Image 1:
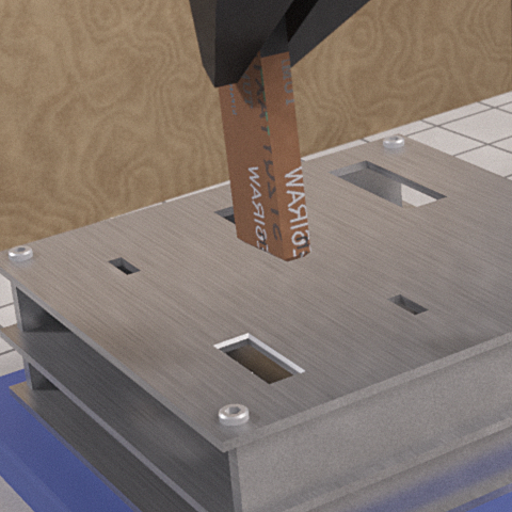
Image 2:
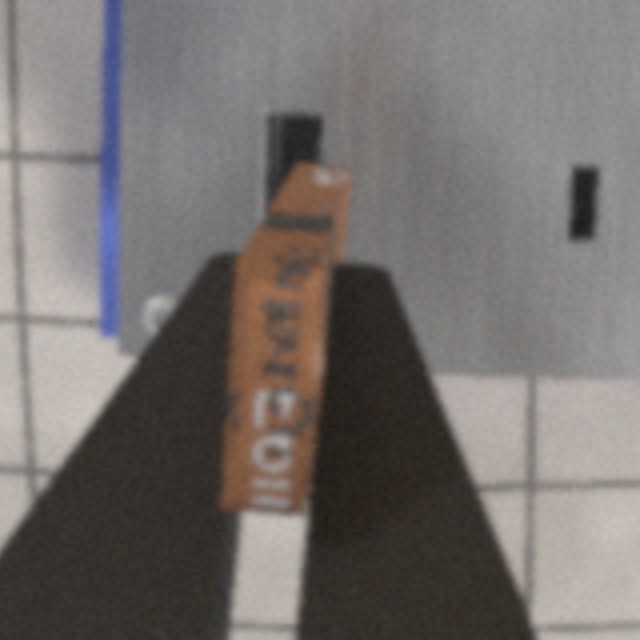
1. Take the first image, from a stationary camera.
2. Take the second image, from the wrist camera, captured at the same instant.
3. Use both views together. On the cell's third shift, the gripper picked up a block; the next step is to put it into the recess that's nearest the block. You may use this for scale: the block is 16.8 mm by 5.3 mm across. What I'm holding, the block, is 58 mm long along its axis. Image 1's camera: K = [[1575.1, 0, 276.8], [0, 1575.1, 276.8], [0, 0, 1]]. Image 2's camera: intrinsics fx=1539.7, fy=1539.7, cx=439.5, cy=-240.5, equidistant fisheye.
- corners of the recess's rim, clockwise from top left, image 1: (217, 345), (247, 335), (301, 370), (269, 382)
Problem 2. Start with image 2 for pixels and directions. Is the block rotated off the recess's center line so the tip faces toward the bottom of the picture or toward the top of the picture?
down
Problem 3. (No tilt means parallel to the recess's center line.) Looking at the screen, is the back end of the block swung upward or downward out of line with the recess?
upward
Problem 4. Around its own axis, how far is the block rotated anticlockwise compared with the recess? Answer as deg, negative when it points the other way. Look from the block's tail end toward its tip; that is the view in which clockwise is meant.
-2
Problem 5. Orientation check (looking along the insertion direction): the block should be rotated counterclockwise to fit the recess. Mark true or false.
True
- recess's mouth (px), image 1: (258, 358)
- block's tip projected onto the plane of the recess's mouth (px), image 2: (332, 201)
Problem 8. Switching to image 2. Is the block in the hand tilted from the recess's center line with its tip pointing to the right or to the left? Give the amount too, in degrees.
left, 1°
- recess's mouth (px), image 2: (292, 193)
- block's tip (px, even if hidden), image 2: (319, 246)
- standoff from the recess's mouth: 20.0 mm
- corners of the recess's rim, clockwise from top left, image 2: (266, 113), (323, 116), (318, 270), (262, 267)
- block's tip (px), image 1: (273, 249)
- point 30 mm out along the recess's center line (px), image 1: (244, 201)
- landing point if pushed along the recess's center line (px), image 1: (282, 351)
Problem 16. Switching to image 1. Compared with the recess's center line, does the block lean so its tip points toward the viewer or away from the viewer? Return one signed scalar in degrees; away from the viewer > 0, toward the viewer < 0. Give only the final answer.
-5
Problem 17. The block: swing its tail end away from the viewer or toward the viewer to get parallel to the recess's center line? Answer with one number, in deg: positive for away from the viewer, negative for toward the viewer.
-5
